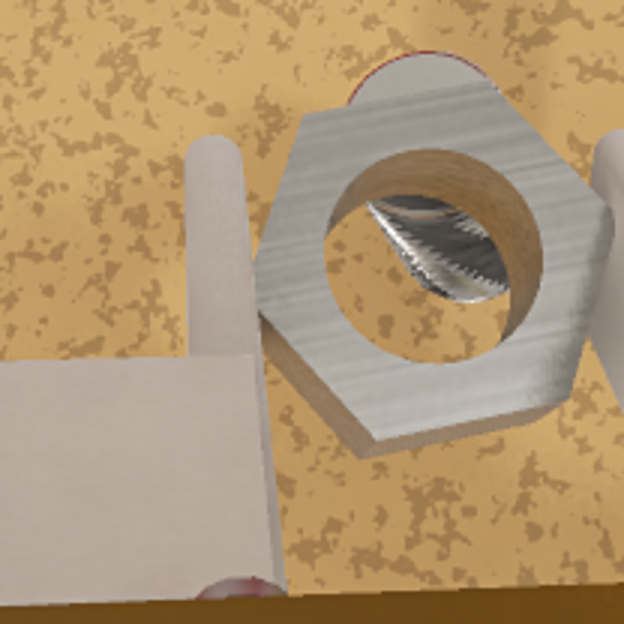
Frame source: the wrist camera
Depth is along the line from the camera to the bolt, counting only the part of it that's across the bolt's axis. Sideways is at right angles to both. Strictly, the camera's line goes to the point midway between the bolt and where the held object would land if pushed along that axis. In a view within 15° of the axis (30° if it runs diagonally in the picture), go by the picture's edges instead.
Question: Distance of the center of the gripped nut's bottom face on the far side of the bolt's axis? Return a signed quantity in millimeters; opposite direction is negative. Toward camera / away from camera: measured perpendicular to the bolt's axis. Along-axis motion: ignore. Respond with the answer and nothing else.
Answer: -13

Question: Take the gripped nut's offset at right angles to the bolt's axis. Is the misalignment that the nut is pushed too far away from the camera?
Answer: No

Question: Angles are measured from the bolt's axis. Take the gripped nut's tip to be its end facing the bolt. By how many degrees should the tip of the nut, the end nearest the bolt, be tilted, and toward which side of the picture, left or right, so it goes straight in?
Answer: 14° to the right

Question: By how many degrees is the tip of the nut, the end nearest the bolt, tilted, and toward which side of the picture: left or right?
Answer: 14° to the left

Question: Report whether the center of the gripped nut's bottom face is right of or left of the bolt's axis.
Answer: Left

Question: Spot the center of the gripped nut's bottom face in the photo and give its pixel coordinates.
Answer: (410, 291)

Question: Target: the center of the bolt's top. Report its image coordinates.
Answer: (423, 131)

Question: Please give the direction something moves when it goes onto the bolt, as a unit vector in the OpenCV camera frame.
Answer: [0.19, 0.26, 0.95]

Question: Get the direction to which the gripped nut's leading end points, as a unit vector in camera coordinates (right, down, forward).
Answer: [-0.07, 0.28, 0.96]

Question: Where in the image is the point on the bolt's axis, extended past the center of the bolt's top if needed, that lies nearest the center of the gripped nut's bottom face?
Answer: (416, 115)

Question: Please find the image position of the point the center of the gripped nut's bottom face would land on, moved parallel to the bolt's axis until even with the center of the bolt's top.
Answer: (418, 302)

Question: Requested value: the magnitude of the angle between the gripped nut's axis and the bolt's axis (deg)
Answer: 15°
